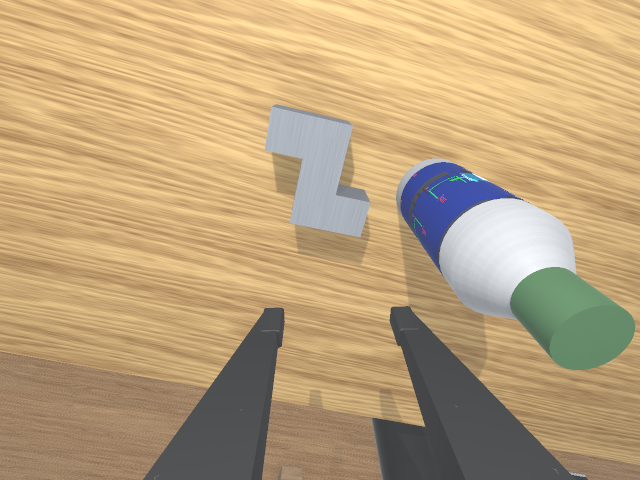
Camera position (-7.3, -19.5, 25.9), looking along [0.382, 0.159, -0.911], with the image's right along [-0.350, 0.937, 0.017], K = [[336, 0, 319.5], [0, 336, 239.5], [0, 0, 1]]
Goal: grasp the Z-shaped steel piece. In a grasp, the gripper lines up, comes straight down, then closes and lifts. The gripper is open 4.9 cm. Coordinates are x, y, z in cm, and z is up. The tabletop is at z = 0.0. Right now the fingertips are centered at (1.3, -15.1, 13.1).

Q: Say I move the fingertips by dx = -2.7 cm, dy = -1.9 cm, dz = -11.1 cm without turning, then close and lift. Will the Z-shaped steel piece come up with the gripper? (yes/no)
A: yes

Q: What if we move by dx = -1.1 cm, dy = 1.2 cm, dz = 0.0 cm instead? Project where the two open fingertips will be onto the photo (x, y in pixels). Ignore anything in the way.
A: (316, 304) and (423, 303)

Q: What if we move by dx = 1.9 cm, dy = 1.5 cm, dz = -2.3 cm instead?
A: (303, 323) and (391, 322)

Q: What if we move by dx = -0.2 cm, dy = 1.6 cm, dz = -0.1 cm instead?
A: (318, 320) and (422, 319)

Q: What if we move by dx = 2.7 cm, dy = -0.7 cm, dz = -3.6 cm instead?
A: (263, 309) and (346, 308)
